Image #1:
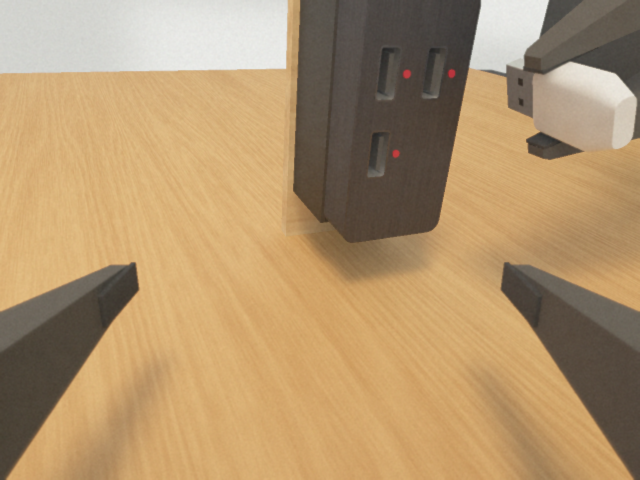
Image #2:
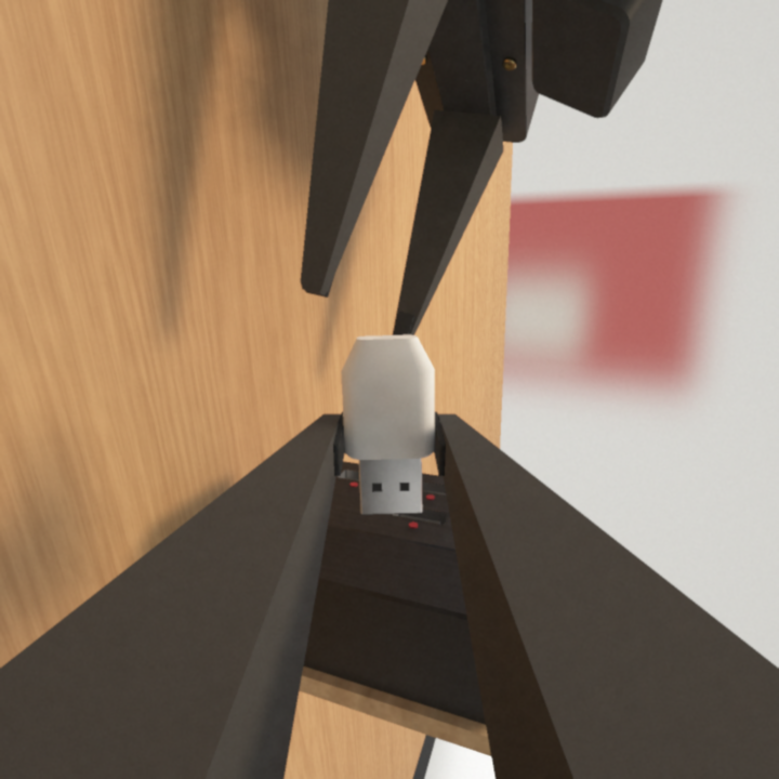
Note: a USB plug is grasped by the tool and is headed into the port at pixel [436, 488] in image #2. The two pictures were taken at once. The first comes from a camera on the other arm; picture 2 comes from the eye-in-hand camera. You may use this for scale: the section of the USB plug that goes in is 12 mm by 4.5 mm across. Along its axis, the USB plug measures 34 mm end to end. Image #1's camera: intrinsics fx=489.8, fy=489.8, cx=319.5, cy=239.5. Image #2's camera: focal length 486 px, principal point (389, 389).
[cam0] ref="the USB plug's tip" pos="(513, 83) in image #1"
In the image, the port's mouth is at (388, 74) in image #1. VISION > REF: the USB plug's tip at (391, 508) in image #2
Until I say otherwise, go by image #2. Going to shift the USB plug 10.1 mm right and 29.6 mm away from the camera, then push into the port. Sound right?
No. Swing the USB plug's rear end 3 deg towards the camera, pivoting on its tip. Turn it 21 deg clockwise, as seen from its rear end. Then make that move, and guide it straight in.

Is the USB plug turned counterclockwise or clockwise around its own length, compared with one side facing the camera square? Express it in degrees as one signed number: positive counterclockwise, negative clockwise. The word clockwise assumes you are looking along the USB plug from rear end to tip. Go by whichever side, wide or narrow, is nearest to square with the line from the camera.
-1
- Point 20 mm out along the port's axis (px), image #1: (432, 91)
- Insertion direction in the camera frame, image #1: [-0.37, -0.46, 0.80]
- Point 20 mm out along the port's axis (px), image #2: (437, 416)
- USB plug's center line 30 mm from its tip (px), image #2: (387, 360)
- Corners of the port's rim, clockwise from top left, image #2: (416, 480), (462, 488), (457, 497), (409, 489)
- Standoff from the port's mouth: 10.7 mm
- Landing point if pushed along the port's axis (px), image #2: (392, 555)
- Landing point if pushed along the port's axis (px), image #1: (486, 75)

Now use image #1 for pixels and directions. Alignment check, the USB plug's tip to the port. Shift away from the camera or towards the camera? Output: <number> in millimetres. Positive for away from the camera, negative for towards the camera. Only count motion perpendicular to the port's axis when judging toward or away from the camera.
-30.4

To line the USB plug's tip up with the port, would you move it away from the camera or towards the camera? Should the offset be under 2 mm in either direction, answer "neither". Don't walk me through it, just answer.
Towards
